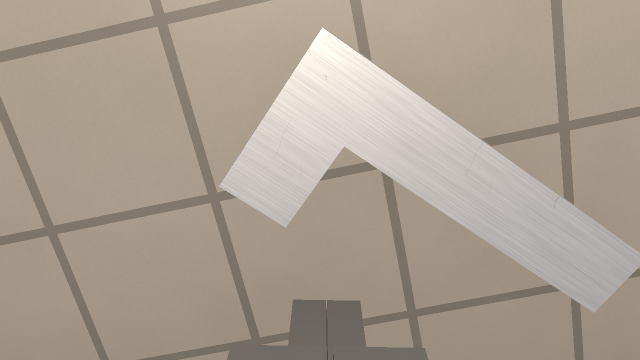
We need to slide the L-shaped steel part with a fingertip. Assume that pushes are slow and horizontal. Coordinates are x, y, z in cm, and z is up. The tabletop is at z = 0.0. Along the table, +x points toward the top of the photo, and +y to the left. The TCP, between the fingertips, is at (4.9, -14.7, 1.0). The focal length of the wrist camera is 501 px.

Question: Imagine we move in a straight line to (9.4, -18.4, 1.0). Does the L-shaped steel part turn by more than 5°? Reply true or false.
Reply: true

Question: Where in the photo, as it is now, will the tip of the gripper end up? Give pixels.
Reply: (484, 168)
